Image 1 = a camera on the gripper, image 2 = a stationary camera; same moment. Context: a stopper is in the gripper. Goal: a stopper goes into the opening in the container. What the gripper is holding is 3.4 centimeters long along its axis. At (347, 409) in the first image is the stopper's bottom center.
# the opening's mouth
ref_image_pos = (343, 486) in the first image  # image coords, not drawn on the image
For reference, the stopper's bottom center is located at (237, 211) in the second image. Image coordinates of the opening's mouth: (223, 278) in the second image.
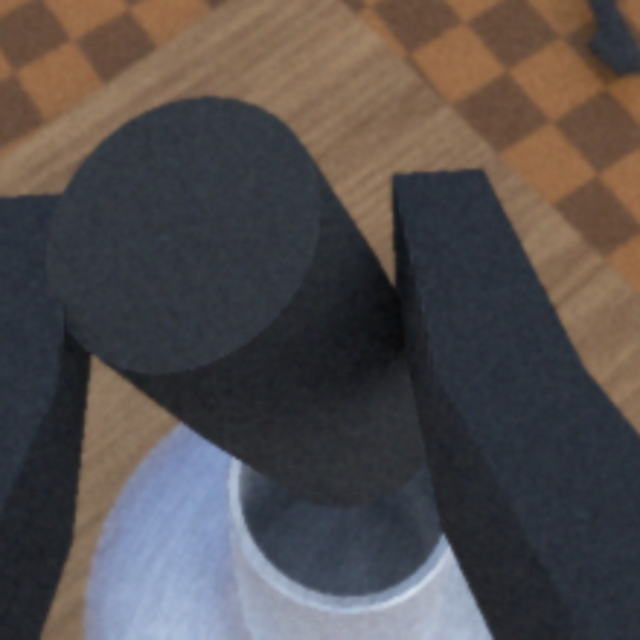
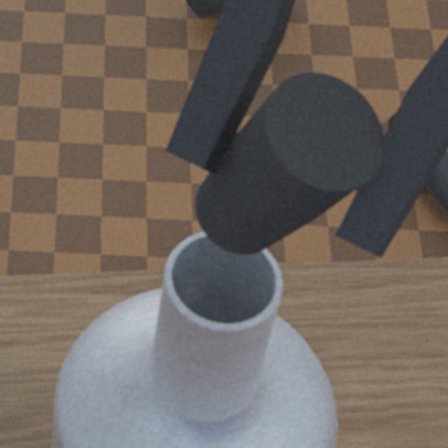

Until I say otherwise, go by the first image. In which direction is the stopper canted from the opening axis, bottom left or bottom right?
Right
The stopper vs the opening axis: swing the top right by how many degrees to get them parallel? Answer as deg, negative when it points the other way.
20
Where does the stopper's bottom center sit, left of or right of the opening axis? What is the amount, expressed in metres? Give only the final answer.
Right, 0.0001 m
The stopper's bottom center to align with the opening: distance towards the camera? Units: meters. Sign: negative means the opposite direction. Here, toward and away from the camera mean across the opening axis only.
-0.0001
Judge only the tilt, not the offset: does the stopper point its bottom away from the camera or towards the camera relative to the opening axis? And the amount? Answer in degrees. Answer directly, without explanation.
0°
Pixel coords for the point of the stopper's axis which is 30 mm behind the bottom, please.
(203, 254)
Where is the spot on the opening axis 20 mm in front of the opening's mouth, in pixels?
(346, 412)
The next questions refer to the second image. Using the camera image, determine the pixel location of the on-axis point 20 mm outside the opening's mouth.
(237, 215)
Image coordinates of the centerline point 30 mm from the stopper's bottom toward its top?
(313, 141)
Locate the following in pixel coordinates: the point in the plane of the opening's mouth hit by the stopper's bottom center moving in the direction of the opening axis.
(223, 277)
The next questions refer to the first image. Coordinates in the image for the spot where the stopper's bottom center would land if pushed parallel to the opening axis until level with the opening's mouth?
(344, 488)
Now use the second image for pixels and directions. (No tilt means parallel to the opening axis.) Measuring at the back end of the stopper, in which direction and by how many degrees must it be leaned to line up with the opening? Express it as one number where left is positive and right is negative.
+18°
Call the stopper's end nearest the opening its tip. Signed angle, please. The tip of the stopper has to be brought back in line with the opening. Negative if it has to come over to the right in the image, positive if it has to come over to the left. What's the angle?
-18°
